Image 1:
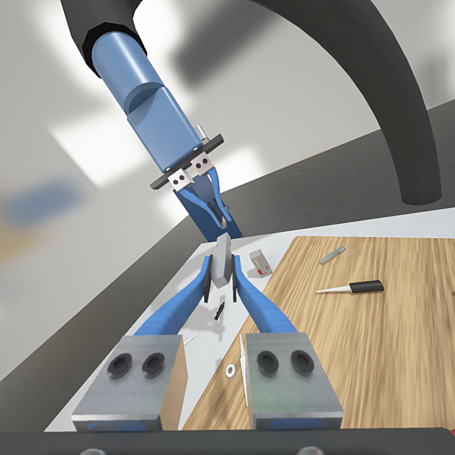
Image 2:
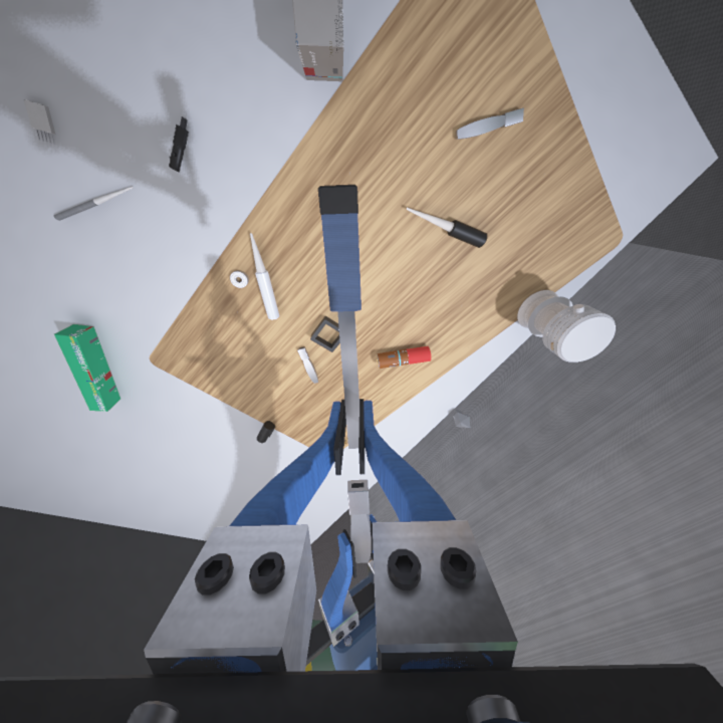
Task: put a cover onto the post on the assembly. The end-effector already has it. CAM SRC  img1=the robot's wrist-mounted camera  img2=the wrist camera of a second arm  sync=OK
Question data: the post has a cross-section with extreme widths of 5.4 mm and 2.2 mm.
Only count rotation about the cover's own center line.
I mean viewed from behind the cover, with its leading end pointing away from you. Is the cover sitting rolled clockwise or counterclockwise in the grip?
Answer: counterclockwise

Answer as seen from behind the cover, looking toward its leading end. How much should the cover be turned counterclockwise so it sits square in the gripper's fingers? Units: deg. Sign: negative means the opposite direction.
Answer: -29.3

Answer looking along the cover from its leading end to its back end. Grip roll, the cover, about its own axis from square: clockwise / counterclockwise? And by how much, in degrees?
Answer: clockwise, 29.3 degrees

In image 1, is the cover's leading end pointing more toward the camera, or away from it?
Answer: away

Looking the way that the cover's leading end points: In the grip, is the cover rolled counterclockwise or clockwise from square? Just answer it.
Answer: counterclockwise
